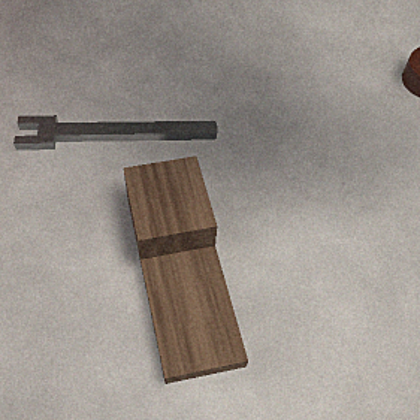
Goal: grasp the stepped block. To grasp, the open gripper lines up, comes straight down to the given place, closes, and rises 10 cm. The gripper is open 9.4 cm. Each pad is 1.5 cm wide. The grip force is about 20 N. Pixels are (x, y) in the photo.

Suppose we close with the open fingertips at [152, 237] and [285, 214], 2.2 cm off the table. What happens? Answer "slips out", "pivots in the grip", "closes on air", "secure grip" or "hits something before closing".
hits something before closing
